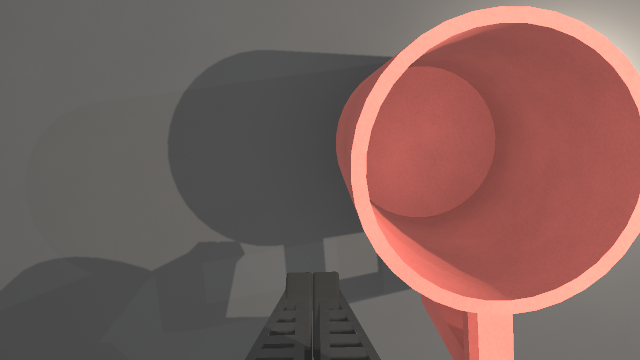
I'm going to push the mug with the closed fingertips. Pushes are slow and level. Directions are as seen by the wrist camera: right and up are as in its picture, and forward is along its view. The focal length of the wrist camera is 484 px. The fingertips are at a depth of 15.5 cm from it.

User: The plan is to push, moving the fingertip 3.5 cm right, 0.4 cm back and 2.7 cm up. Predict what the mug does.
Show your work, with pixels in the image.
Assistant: The push goes from [312, 278] to [425, 194].
In the image, it goes mostly right.
The center of mass is at [444, 168]. Projected to the push's height, it's at [457, 174].
The push's line passes through the center of mass.
Pushing right, through the center of mass, slides it with almost no turn.
Answer: It slides along with almost no turn.

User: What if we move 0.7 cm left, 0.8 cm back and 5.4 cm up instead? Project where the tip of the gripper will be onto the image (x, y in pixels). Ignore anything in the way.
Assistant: [290, 105]

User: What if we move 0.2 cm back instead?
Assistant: [312, 280]
